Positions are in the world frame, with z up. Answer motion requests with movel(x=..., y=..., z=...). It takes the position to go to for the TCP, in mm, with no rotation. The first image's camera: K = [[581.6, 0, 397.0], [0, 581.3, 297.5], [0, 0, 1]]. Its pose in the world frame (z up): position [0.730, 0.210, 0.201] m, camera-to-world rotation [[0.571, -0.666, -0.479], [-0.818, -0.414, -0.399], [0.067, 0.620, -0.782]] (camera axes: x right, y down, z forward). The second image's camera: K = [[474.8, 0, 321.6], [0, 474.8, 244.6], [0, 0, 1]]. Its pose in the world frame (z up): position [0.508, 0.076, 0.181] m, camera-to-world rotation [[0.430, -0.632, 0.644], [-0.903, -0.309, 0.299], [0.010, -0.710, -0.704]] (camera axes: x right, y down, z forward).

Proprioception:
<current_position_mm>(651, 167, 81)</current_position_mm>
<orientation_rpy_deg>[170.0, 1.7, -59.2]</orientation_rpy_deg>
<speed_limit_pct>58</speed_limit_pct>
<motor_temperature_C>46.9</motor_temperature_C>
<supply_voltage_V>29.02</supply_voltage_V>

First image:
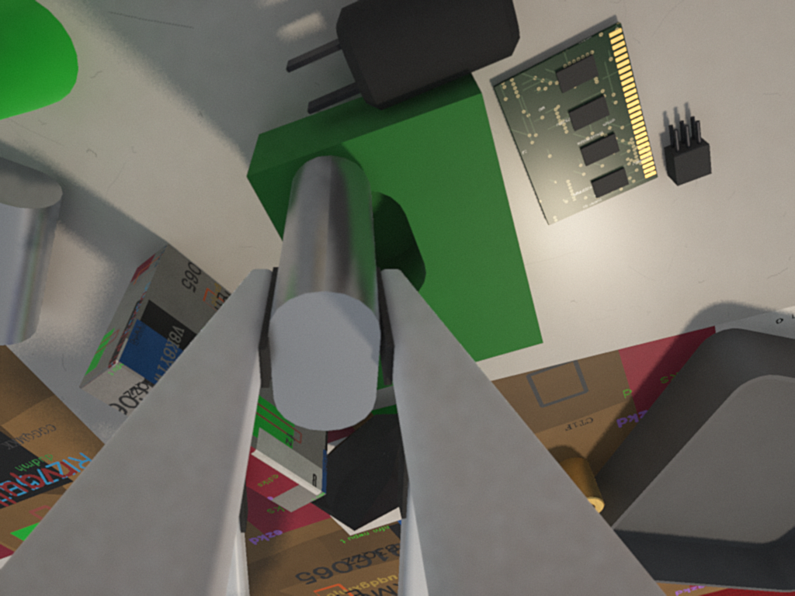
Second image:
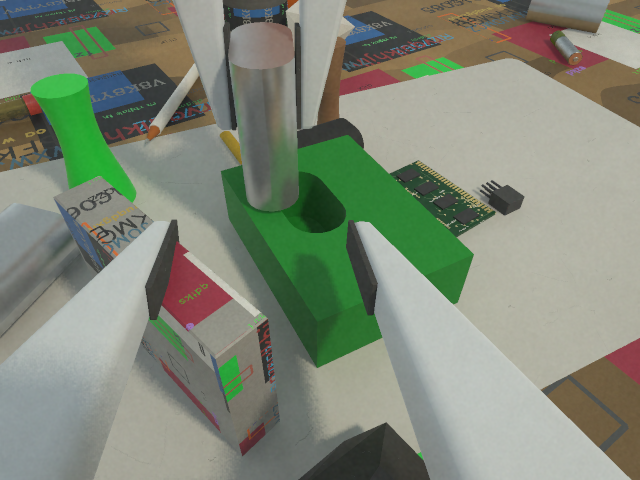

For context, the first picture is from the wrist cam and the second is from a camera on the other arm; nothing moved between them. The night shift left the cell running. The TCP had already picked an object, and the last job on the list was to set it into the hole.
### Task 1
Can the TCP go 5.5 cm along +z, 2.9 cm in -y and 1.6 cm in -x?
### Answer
movel(x=635, y=138, z=136)
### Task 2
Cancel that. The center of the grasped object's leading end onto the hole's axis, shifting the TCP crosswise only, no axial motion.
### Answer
movel(x=648, y=149, z=81)
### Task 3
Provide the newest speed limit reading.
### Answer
58%
